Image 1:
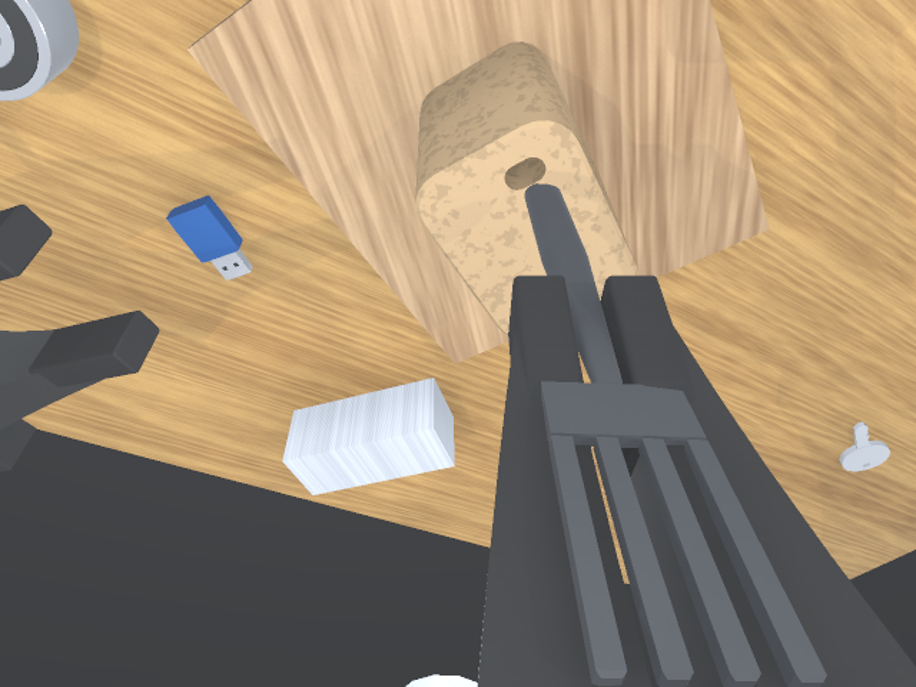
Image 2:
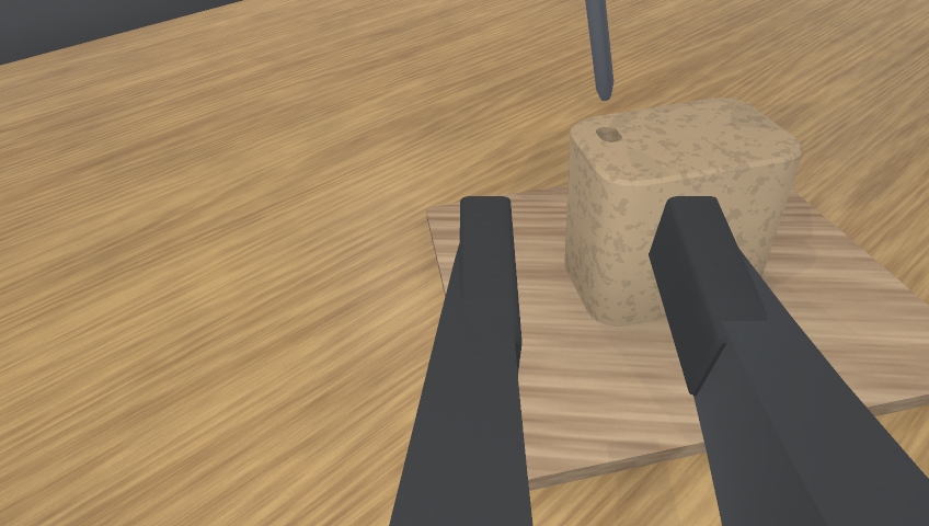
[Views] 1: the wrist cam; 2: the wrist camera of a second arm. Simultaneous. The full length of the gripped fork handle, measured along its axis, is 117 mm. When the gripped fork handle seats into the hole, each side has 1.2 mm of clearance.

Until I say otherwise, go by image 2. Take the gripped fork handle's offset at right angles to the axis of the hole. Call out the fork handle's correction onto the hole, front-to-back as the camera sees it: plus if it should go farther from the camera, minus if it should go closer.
-2.6 mm
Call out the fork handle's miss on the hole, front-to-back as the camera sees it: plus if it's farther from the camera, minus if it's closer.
+2.6 mm
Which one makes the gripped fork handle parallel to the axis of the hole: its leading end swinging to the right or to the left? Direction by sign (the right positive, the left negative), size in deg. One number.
-10
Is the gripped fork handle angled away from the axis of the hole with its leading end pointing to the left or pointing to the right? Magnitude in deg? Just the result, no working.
Right, 10°
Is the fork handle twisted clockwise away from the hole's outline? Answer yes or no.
Yes
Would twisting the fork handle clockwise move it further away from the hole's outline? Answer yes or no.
Yes
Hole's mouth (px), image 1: (525, 173)
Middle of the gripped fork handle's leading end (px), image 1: (540, 189)
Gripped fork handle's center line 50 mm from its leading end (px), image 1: (574, 287)
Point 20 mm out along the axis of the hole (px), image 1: (534, 215)
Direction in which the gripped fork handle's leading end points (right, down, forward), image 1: [0.00, -0.55, 0.83]
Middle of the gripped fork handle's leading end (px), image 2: (606, 97)
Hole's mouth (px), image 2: (608, 134)
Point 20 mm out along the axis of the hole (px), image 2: (613, 76)
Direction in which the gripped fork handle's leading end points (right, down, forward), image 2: [0.25, 0.77, 0.59]
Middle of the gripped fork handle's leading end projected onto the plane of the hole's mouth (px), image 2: (603, 130)
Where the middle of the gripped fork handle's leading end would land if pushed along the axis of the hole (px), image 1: (534, 166)
